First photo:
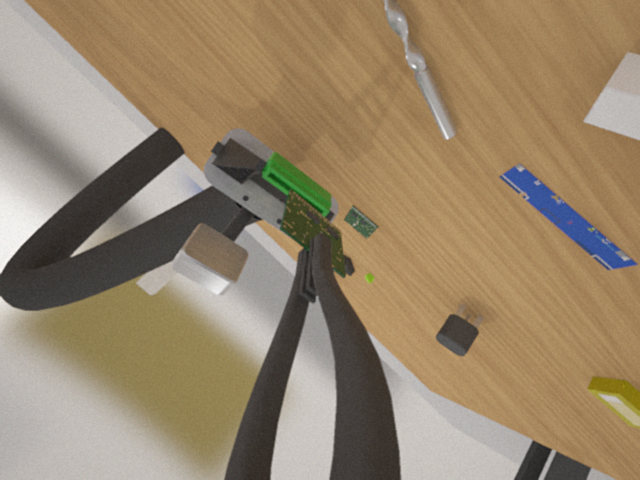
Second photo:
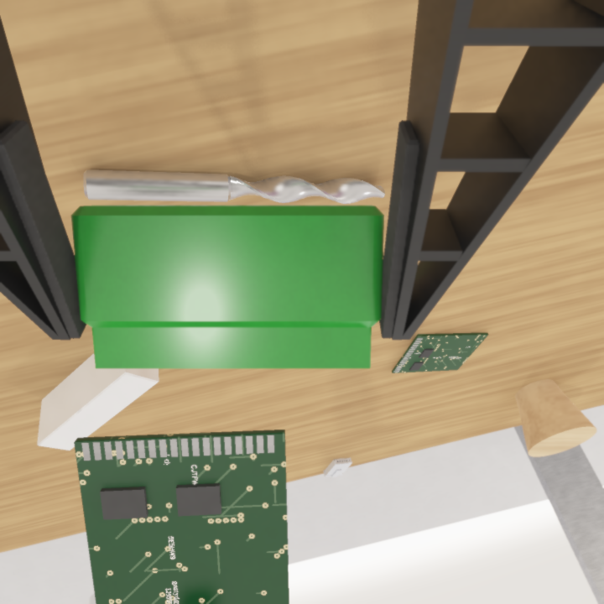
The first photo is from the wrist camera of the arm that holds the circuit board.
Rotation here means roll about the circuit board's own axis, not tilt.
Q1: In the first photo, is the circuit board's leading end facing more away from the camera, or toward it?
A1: Away
